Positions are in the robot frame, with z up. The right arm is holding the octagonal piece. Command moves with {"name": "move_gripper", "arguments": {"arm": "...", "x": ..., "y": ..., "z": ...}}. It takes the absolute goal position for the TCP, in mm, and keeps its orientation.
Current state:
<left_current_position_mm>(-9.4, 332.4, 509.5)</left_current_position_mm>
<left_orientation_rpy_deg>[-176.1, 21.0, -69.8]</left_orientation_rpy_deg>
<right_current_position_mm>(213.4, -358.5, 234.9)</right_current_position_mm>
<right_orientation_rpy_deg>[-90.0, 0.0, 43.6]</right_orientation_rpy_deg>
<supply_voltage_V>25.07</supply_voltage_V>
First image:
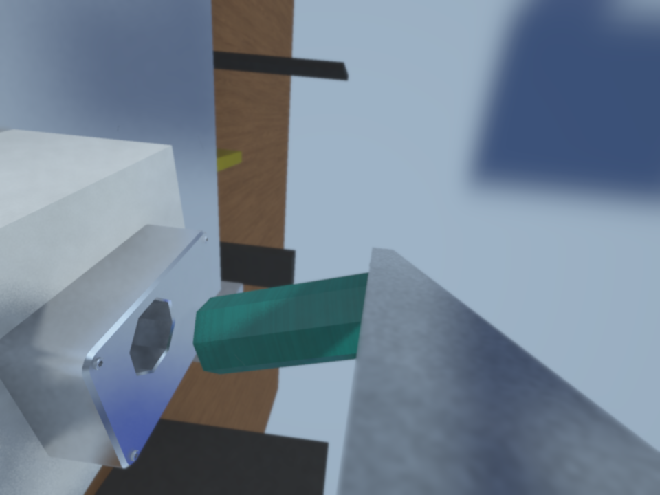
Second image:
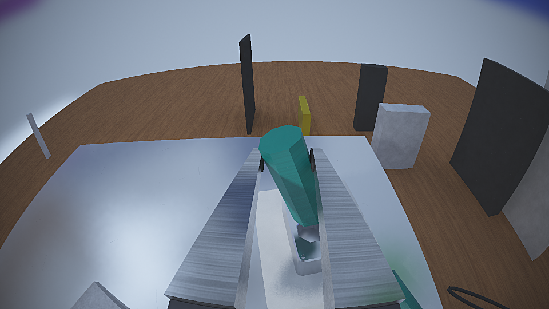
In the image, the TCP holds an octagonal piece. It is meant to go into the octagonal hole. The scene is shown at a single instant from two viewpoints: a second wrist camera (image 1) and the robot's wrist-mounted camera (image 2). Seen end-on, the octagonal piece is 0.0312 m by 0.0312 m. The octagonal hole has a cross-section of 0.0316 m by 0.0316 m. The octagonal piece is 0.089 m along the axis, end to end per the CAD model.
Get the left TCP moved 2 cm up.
{"name": "move_gripper", "arguments": {"arm": "left", "x": -9.4, "y": 332.4, "z": 529.5}}
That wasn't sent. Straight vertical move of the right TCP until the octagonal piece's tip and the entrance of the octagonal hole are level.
{"name": "move_gripper", "arguments": {"arm": "right", "x": 213.4, "y": -358.5, "z": 205.9}}
